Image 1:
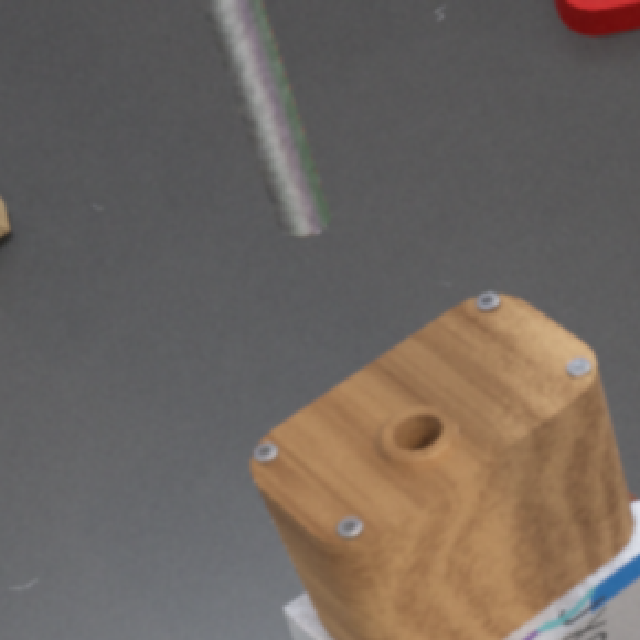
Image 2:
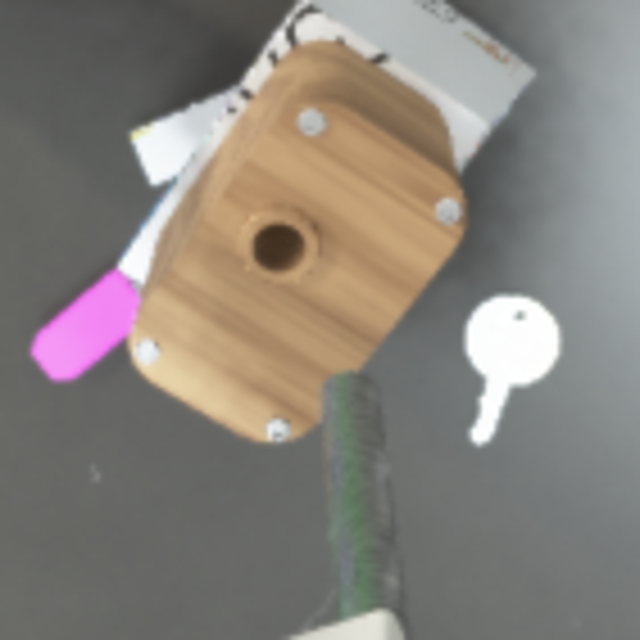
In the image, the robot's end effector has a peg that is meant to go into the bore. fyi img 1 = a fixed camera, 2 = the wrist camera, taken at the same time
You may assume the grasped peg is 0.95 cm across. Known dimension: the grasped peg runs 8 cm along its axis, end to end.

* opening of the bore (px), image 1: [417, 432]
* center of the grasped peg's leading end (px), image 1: [306, 226]
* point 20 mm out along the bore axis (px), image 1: [388, 351]
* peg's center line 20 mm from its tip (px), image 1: [271, 119]
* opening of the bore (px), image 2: [278, 248]
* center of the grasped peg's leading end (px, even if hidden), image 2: [349, 391]
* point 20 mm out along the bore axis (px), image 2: [274, 293]
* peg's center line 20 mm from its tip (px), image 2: [357, 471]
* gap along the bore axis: 40.9 mm
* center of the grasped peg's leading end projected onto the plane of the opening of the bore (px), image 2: [347, 286]
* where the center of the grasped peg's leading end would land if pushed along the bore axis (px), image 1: [372, 399]
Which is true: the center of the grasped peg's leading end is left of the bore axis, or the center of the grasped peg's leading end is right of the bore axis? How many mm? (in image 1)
6.0 mm left
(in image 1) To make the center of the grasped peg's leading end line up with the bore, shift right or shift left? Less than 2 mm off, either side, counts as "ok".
right
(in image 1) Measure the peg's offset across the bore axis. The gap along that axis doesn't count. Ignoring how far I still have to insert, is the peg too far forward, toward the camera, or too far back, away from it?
It's too far back.
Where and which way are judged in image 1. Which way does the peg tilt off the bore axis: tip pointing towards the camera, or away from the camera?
towards
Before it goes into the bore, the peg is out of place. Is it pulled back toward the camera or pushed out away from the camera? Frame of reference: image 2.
Pushed out
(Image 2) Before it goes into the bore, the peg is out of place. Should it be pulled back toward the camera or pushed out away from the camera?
Pulled back
